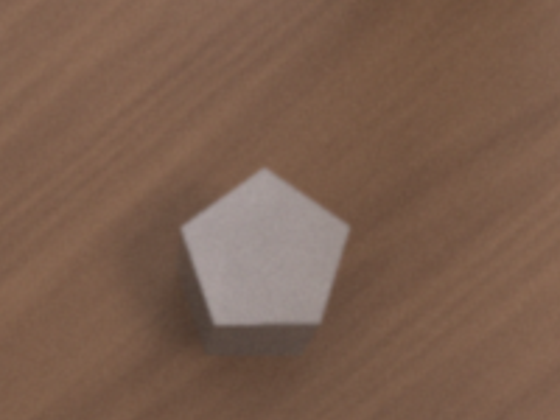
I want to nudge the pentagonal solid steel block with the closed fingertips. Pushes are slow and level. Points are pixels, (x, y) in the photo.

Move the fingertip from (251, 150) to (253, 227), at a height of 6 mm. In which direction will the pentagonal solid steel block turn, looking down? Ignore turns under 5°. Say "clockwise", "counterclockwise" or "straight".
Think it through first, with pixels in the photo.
In the photo, it goes mostly down.
The center of mass is at (259, 273). Projected to the push's height, it's at (254, 285).
The push's line passes through the center of mass.
Pushing down, through the center of mass, slides it with almost no turn.
Answer: straight
